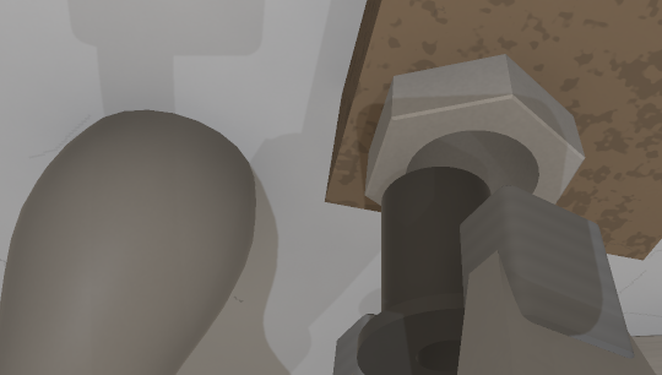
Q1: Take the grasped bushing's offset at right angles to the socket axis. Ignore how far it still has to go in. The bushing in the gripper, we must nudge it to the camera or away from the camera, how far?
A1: To the camera, 4 mm.

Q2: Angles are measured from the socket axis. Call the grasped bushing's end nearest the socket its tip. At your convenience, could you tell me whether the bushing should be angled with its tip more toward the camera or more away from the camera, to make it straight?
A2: Away

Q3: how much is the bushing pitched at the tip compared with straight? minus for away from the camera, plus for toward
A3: +2°

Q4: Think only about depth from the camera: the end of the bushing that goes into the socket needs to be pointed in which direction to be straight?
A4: Away from the camera

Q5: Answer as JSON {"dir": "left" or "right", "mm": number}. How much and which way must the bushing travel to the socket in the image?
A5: {"dir": "right", "mm": 6}

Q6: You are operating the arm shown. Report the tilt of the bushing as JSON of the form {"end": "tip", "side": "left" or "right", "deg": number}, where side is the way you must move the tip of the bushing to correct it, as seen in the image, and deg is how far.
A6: {"end": "tip", "side": "right", "deg": 3}
